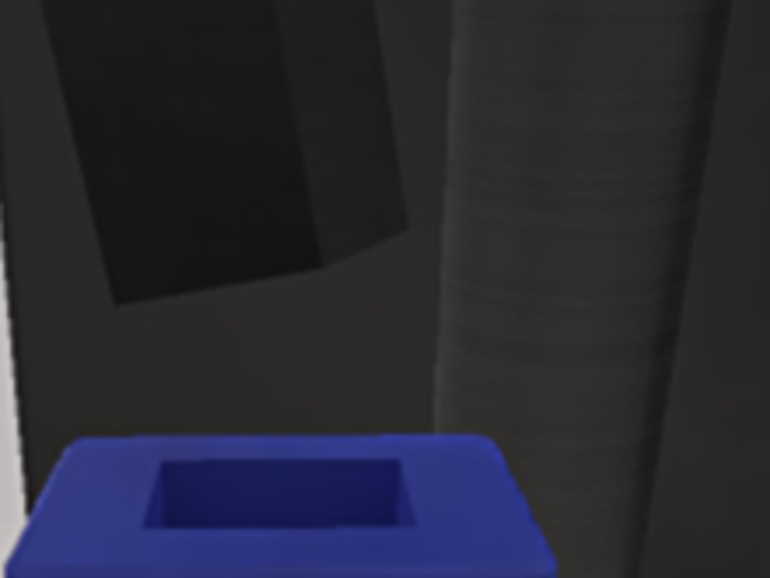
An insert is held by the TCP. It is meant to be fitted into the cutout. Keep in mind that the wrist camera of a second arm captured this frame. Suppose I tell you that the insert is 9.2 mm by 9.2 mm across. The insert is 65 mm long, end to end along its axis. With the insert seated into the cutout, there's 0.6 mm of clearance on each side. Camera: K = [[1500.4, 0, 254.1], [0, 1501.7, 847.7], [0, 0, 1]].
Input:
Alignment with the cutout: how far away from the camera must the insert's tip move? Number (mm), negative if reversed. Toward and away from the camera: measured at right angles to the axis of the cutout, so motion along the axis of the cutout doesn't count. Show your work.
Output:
Tip at [265, 266], cutout at [279, 491]
Gap along the axis ≈ 8.1 mm
Pushed straight in, it lands at [266, 467]
Its miss has a component of 24.1 px further from the camera
Scale that way ≈ 6.21 px/mm
Offset = 24.1 / 6.21 = 3.9 mm
Final answer: -3.9
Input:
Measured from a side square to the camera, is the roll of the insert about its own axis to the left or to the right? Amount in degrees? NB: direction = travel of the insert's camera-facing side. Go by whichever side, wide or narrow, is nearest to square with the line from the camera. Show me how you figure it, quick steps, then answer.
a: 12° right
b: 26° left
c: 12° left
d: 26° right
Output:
Across its tip, its midline runs from [168, 284] to [368, 247]
Square to the camera, that would run from [154, 292] to [376, 241]
So it's rolled about 26° to the left
Final answer: b
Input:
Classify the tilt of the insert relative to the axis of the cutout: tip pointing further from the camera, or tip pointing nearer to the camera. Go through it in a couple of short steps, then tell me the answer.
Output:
If it were straight, the insert would be seen about 83° from end-on
It's seen about 85° from end-on
Its back end leans 85 - 83 = 2° further from the camera, so its tip points nearer to the camera
Final answer: Nearer
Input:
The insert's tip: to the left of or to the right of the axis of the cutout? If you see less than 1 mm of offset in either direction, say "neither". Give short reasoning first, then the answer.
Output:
Tip at [265, 266], cutout at [279, 491]
Gap along the axis ≈ 8.1 mm
Pushed straight in, it lands at [266, 467]
Its miss has a component of 13.1 px to the left
Scale that way ≈ 23.79 px/mm
Offset = 13.1 / 23.79 = 0.6 mm
Final answer: neither
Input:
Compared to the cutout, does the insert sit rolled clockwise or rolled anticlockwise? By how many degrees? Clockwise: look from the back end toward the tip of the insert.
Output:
Clockwise, 24°
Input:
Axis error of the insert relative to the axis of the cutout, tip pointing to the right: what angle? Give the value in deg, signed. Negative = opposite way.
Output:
12
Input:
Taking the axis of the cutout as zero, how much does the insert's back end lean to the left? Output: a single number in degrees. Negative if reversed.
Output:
12
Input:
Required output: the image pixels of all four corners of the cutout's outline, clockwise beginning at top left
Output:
[160, 460], [399, 458], [418, 527], [140, 529]
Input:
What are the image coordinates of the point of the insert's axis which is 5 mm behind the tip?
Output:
[238, 133]
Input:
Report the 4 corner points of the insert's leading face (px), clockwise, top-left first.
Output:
[113, 306], [216, 265], [409, 229], [323, 268]
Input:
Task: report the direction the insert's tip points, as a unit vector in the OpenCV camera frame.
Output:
[0.21, 0.88, 0.43]
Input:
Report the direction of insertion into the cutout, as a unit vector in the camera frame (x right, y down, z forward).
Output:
[0.01, 0.88, 0.48]
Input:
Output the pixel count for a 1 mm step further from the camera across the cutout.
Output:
6.6
